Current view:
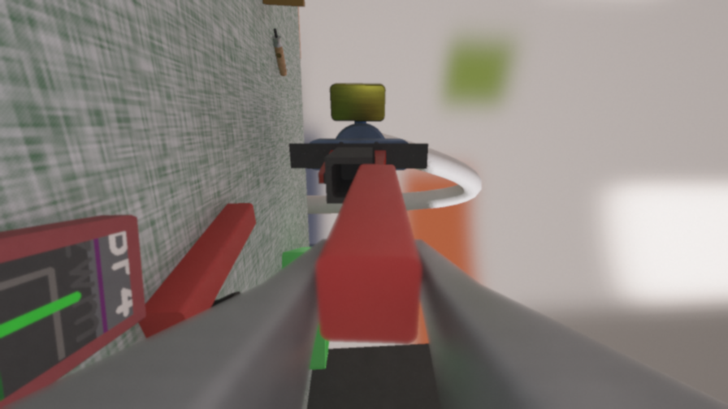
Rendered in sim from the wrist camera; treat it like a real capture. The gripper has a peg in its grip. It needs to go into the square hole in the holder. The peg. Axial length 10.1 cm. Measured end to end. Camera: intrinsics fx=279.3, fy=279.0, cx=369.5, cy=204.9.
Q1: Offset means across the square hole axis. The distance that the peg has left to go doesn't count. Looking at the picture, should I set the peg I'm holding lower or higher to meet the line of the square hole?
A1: lower

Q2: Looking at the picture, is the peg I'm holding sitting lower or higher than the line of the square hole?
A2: higher

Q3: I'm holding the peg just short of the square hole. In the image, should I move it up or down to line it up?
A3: down

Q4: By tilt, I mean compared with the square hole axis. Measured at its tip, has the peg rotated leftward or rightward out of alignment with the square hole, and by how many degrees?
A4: Rightward, 2°

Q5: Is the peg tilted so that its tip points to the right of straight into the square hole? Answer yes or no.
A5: yes

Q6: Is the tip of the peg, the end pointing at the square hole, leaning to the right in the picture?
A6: Yes

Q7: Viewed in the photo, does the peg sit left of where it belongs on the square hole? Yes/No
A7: No

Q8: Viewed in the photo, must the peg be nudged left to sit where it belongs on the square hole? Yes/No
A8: Yes
